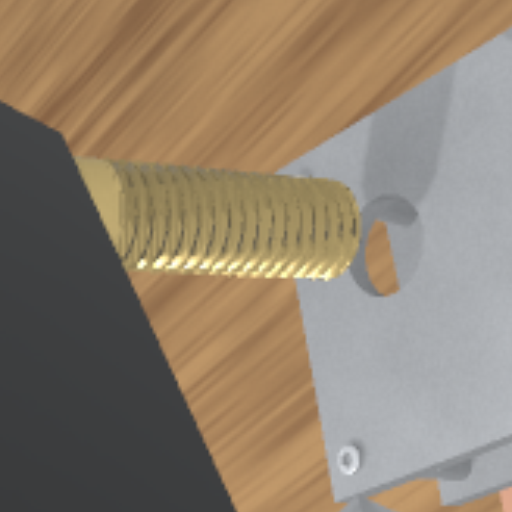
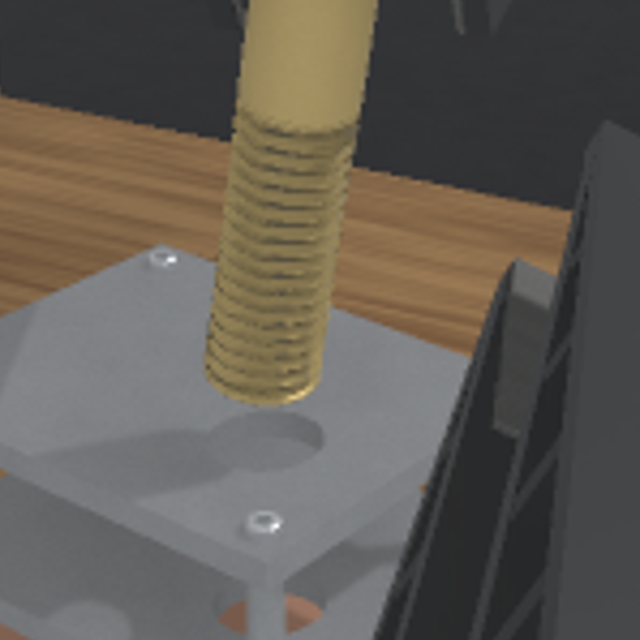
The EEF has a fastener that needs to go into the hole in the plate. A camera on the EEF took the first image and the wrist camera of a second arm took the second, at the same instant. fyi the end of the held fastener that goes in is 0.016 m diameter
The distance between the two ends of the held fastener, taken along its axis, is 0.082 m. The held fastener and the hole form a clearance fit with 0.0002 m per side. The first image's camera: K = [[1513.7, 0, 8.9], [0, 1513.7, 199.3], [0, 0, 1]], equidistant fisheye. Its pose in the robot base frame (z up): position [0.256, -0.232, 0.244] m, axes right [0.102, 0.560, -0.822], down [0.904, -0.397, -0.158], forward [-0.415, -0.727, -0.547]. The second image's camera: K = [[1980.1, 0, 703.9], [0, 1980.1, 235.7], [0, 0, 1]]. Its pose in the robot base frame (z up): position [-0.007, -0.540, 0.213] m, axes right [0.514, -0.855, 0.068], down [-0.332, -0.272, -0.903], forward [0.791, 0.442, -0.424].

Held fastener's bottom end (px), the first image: (331, 229)
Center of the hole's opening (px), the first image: (384, 245)
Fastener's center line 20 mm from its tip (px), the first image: (225, 222)
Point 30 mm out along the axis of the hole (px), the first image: (248, 216)
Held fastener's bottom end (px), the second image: (261, 375)
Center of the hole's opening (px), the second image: (265, 440)
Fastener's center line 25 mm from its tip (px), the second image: (283, 218)
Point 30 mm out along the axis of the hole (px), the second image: (259, 247)
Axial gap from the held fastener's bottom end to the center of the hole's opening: 11 mm
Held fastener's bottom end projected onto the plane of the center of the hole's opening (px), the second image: (263, 445)
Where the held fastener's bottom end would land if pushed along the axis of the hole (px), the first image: (379, 239)

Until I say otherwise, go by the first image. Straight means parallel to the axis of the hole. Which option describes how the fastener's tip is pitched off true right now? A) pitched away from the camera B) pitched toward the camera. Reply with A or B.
B

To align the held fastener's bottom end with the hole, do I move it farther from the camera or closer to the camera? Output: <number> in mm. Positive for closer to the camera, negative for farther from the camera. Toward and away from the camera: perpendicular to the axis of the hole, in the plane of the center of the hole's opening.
1

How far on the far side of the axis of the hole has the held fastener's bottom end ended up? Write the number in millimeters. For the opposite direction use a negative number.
1

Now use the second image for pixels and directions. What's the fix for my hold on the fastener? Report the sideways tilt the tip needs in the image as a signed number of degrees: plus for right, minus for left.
8.0°

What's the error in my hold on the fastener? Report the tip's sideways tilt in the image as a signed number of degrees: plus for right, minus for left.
-8.0°

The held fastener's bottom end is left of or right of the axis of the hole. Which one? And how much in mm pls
0 mm
